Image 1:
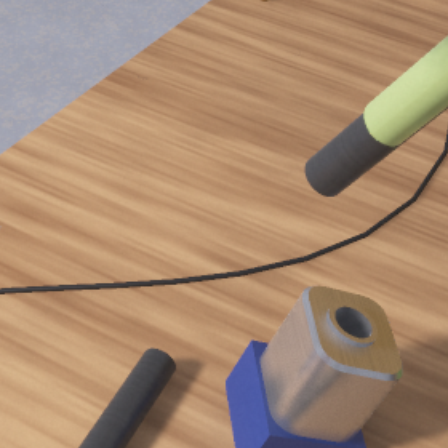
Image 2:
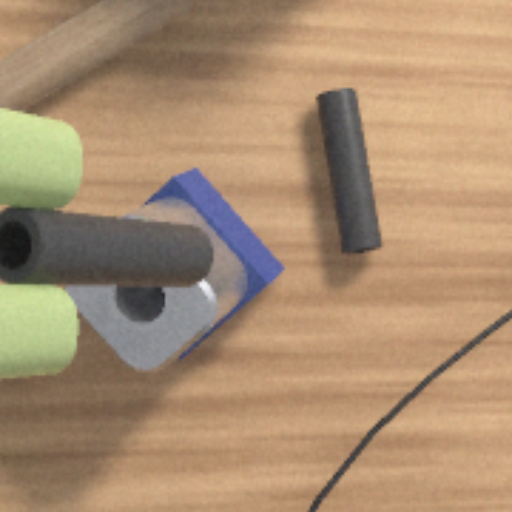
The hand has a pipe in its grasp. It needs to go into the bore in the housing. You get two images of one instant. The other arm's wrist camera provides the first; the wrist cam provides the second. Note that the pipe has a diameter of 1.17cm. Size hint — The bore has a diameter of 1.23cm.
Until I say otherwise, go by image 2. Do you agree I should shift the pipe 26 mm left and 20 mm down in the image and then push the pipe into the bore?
Not yet. Tilt the pipe's back end 17° right and 12° down in the image, pivoting on its leading end. Then make that move, and slide it straight in.
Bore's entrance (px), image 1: [353, 322]
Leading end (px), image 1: [323, 176]
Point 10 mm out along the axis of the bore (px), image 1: [370, 298]
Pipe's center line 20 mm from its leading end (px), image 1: [370, 138]
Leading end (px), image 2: [187, 255]
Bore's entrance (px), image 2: [140, 298]
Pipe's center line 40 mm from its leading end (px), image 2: [37, 246]
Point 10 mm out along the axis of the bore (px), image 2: [124, 308]
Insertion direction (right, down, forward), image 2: [0.14, -0.22, 0.97]
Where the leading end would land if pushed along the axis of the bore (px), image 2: [245, 218]
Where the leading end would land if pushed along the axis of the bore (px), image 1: [251, 293]
